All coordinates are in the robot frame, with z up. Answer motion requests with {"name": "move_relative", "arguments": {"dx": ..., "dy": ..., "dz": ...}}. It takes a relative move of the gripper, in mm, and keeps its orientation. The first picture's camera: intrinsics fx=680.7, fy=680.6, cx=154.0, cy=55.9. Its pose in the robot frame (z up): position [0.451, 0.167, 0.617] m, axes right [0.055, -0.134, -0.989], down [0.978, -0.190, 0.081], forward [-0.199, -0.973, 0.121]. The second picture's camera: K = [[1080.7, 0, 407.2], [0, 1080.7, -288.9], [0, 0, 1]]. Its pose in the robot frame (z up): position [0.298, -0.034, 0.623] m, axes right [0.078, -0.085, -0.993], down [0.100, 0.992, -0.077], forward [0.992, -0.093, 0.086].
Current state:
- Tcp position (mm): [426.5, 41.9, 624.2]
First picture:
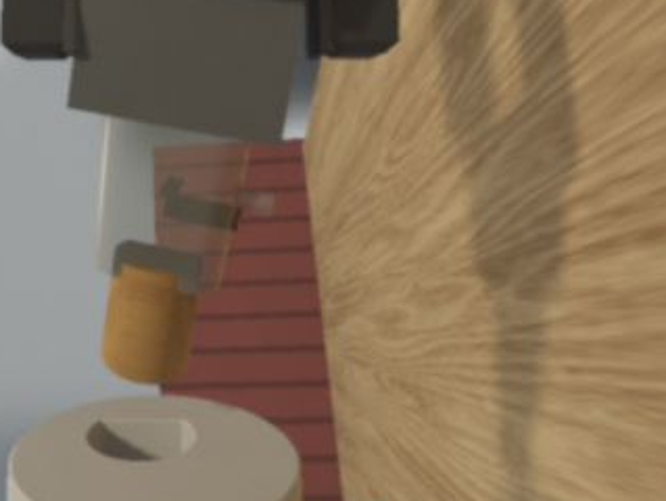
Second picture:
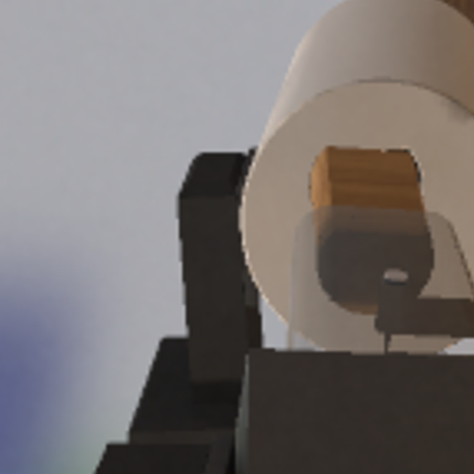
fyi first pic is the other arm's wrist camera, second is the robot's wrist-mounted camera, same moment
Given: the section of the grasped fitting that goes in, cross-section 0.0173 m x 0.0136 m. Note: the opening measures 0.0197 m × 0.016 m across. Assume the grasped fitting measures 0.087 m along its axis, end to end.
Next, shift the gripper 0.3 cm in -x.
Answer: {"name": "move_relative", "arguments": {"dx": -3.0, "dy": 0.0, "dz": 0.0}}
